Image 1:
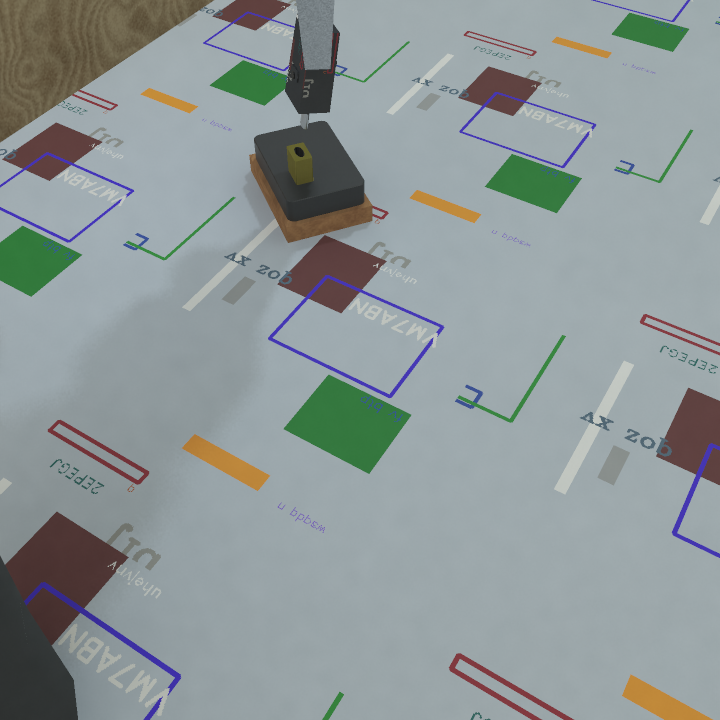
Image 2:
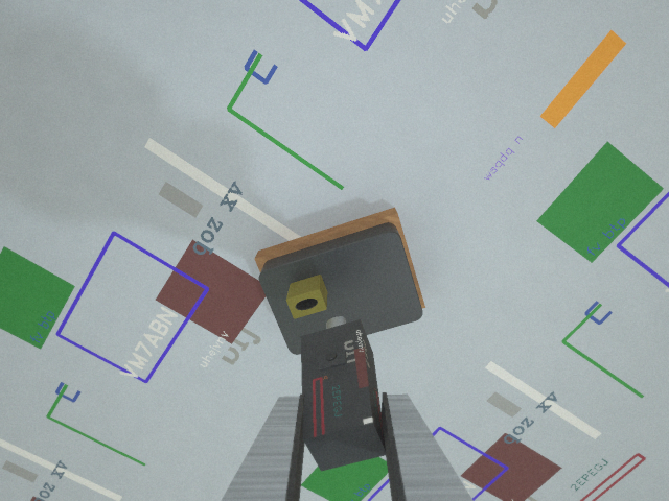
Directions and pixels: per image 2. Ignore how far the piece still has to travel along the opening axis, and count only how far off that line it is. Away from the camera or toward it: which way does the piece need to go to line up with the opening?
toward
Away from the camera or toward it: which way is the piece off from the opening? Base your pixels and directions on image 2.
away
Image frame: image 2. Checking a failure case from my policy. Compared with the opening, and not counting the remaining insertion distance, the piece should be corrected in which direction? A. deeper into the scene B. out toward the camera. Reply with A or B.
B
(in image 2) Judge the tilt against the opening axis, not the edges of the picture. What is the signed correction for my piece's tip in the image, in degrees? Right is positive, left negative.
4°
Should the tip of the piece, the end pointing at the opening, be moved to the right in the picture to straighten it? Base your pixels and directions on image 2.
Yes
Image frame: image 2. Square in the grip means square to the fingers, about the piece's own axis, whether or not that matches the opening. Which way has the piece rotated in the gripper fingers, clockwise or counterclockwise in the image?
Counterclockwise
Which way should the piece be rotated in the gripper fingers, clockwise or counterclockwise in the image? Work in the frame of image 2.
Clockwise
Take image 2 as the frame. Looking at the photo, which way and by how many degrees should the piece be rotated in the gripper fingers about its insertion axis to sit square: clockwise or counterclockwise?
clockwise, 17°
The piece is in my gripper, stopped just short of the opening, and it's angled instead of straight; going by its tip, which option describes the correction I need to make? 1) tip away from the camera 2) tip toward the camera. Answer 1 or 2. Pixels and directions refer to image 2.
1
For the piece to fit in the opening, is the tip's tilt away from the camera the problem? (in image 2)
No
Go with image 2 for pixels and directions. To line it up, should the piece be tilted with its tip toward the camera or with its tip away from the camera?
Tilt it 10° with its tip away from the camera.
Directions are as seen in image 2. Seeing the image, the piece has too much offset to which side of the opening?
The right
